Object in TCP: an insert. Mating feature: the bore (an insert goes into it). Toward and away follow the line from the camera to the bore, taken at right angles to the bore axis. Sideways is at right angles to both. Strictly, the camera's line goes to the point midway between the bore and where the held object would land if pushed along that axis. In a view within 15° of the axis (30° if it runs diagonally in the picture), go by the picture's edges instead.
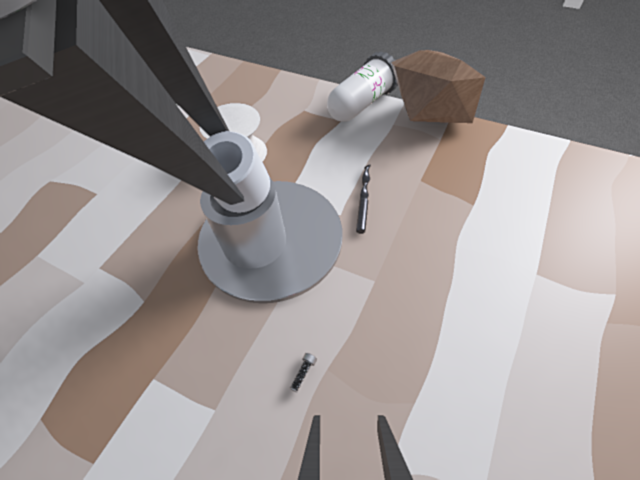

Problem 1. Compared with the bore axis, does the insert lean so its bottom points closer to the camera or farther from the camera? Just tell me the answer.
farther

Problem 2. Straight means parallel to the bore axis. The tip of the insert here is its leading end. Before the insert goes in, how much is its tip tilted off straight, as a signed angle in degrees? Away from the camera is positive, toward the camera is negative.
+12°
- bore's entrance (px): (238, 194)
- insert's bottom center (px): (242, 186)
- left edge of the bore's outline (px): (210, 203)
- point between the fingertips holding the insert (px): (234, 173)
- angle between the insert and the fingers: 5 degrees
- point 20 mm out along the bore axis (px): (228, 169)
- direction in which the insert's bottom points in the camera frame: [0.11, 0.33, 0.94]
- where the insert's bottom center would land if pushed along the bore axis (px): (244, 193)
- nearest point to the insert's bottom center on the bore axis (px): (235, 187)
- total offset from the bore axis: 3.8 mm
